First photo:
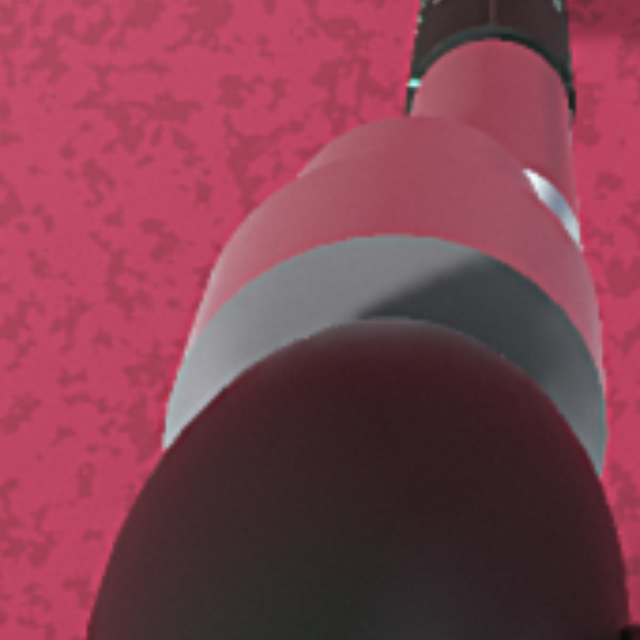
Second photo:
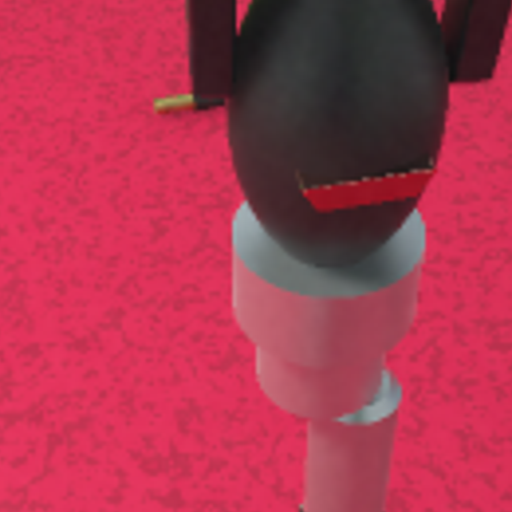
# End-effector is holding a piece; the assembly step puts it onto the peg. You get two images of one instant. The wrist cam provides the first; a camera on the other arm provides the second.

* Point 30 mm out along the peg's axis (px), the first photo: x=481, y=447

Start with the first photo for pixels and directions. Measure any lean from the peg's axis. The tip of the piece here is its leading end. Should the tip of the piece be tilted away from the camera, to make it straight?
Yes
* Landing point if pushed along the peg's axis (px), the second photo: x=319, y=373
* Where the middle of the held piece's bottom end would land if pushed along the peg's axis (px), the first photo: x=413, y=236

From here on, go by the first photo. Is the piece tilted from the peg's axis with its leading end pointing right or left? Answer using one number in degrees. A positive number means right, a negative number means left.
0

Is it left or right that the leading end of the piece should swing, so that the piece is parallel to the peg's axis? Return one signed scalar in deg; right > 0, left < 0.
0
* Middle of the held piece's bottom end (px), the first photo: x=413, y=238
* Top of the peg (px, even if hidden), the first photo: x=486, y=262

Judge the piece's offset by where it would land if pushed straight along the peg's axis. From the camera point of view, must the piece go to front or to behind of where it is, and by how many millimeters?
To behind, 2.0 mm

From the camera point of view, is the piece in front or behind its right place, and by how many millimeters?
In front, 2.0 mm

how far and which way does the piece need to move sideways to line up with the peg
6.0 mm right

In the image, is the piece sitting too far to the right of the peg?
No
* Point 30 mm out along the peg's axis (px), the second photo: x=369, y=241
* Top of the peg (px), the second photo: x=356, y=381
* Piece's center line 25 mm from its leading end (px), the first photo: x=394, y=394
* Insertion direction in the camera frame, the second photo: [0.01, 0.68, 0.73]
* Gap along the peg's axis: 0.4 mm
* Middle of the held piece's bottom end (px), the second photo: x=319, y=371
